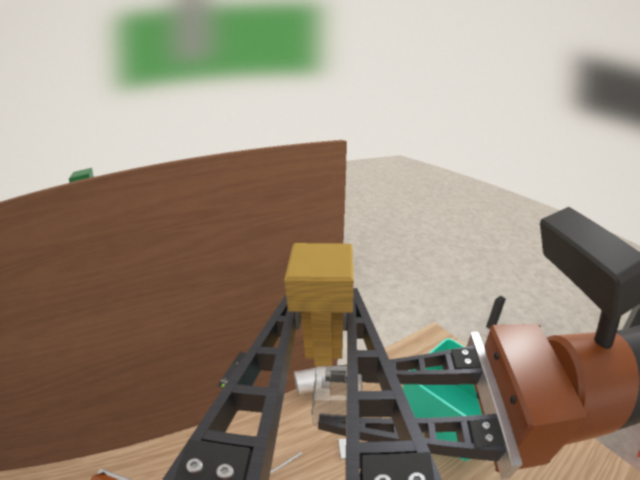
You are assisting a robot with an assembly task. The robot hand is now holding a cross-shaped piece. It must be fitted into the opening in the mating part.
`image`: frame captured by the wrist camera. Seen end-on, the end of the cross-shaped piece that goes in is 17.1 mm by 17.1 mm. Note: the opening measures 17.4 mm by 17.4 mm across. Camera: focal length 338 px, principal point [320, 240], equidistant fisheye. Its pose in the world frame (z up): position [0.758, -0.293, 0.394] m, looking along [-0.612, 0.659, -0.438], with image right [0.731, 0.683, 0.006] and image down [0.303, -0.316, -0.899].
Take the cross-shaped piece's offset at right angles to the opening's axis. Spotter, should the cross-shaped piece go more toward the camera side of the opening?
No
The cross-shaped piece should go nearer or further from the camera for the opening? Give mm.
Further, 4.7 mm.
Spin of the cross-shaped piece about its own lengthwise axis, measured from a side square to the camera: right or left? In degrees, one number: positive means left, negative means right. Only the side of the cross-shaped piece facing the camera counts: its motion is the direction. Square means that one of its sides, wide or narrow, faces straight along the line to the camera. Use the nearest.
+5
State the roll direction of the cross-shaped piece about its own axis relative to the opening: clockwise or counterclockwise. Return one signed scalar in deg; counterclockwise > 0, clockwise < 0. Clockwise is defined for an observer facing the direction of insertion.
-1
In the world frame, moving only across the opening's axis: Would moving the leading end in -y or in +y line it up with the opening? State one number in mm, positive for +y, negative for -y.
+8.1
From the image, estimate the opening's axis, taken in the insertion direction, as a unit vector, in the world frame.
[0.03, 0.02, -1.00]
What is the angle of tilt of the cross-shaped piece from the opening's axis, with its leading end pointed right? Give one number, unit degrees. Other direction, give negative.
0
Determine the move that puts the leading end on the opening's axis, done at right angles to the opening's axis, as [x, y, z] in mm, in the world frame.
[1.9, 8.1, 0.2]
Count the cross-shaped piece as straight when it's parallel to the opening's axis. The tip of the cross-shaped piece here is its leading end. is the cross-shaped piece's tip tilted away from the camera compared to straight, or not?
yes
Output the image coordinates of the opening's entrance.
[338, 382]
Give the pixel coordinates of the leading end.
[324, 352]
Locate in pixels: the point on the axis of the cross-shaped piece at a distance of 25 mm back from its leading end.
[322, 314]
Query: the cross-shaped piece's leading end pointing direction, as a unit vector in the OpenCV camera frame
[0.03, 0.86, 0.52]
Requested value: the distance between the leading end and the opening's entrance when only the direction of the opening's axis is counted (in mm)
27.8
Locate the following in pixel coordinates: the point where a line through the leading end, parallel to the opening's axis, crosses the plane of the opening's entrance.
[325, 389]
